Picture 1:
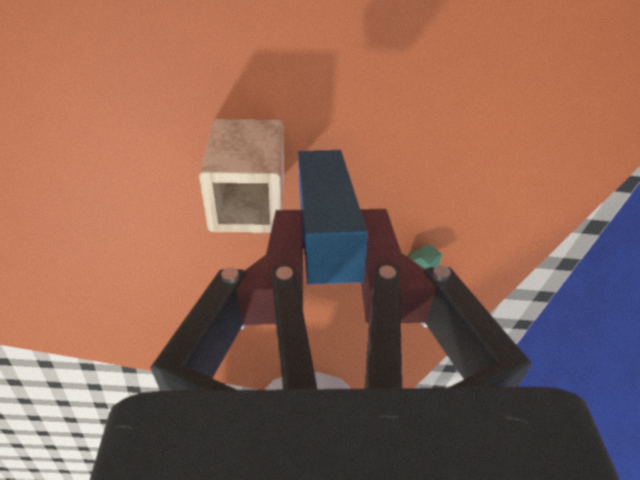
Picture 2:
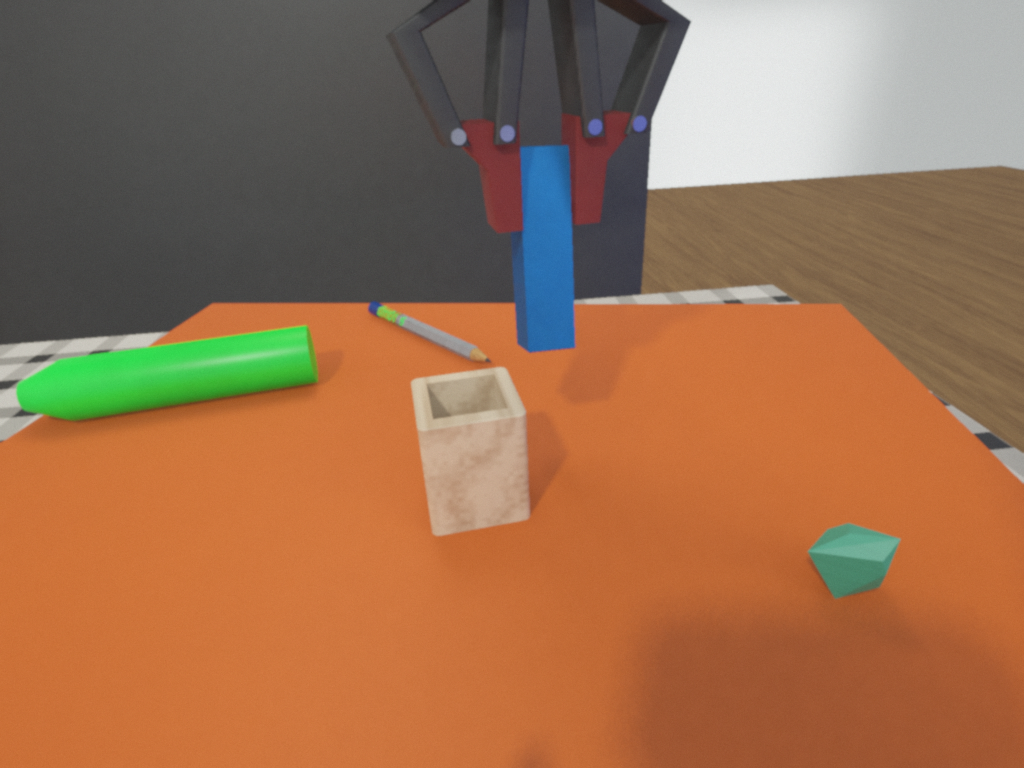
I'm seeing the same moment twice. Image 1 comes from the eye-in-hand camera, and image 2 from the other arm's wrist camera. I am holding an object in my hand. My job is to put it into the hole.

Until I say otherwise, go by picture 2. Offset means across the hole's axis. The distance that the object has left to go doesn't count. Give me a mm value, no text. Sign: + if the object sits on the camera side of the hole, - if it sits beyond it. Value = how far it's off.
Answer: -27
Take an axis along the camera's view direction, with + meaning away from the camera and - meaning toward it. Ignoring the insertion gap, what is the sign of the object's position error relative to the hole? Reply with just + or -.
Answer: +
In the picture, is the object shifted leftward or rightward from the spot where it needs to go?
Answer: It's shifted rightward.
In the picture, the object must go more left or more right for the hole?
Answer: More left
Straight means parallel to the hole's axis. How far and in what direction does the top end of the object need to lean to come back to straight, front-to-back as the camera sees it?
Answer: 14.3° toward the camera
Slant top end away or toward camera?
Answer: toward
